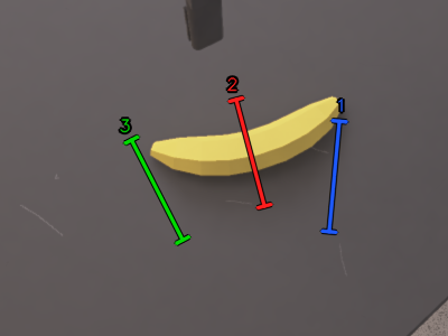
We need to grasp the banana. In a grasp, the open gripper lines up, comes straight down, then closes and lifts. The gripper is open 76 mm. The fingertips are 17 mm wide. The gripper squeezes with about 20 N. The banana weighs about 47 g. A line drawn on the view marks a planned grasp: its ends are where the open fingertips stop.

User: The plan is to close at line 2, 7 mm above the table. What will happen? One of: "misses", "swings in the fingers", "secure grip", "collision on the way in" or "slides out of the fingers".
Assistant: secure grip
